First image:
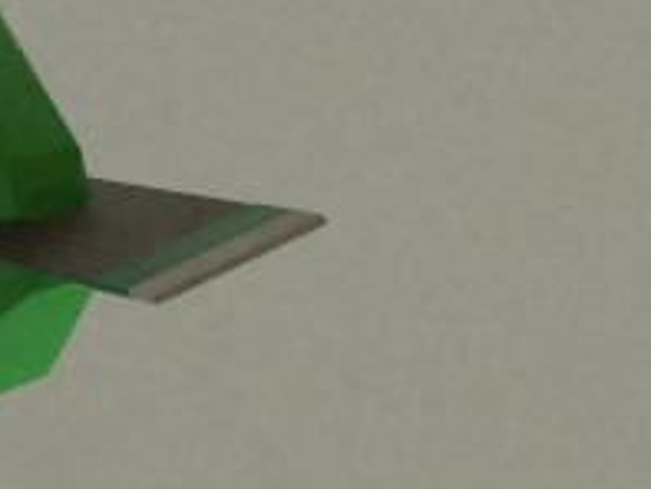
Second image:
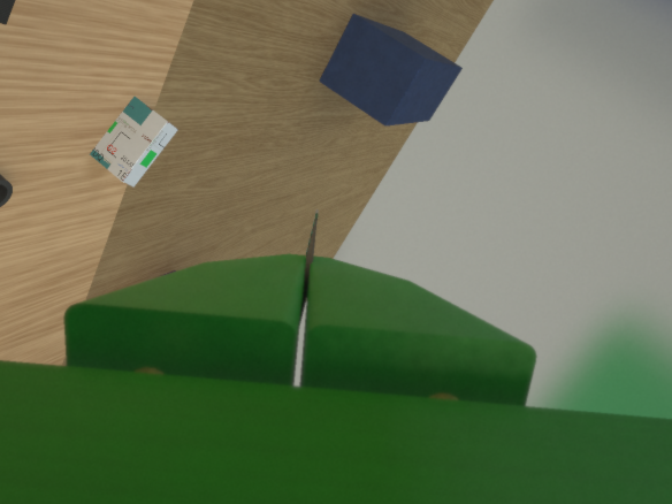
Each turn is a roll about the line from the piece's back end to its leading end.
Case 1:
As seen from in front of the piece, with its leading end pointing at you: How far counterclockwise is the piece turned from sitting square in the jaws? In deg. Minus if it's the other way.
8
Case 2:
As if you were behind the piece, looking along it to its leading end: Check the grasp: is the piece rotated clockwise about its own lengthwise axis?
Yes
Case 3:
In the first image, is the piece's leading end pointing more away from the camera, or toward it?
Toward
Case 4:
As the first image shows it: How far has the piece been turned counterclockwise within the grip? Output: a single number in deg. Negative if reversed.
8
